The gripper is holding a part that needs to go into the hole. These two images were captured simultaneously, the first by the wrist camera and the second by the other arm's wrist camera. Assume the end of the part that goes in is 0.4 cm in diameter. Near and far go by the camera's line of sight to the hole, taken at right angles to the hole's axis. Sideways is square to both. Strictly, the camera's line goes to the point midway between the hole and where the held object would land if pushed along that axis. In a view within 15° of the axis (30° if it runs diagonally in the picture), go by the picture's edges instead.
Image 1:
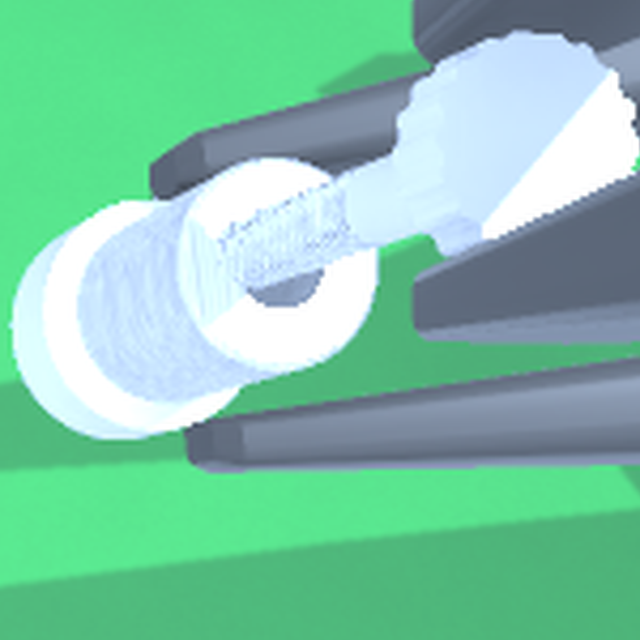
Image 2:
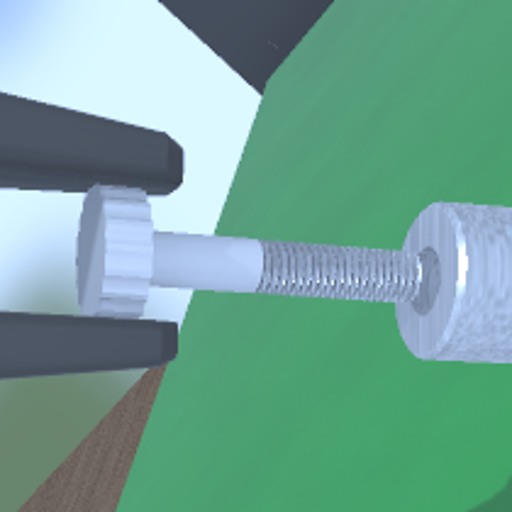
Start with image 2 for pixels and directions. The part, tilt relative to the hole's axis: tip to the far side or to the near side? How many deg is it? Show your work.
If it were straight, the part would be seen about 66° from end-on
It's seen about 62° from end-on
Its back end leans 66 - 62 = 4° to the near side, so its tip points to the far side
Answer: Far side, 4°
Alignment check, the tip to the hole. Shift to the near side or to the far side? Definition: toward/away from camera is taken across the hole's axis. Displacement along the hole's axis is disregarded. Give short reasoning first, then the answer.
Image 2: tip at [410, 277], hole at [425, 281]
Image 1: tip at [248, 253], hole at [281, 263]
Let g be the gap along the axis, d the offset away from image 2's camera, and s the offset downward in image 2
s ≈ -0.2 mm
In image 2 it looks 1.1 mm out along the axis: 0.91 g + 0.42 d = 1.1
In image 1 it looks -1.4 mm out along the axis: 0.45 g - 0.78 d - 0.43 s = -1.4
Solving: g = 0.3 mm, d = 2.1 mm
Answer: Near side
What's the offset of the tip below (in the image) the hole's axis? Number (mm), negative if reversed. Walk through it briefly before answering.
Tip at [410, 277], hole at [425, 281]
Gap along the axis ≈ 0.3 mm
Pushed straight in, it lands at [414, 277]
Its miss has a component of 2.8 px toward the top of the picture
Scale that way ≈ 13.53 px/mm
Offset = 2.8 / 13.53 = 0.2 mm
Answer: -0.2
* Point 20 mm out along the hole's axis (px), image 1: [477, 182]
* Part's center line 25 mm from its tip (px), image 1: [536, 143]
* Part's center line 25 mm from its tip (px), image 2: [92, 254]
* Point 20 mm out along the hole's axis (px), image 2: [166, 265]
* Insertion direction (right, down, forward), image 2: [0.97, 0.00, 0.25]
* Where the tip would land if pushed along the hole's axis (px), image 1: [246, 254]
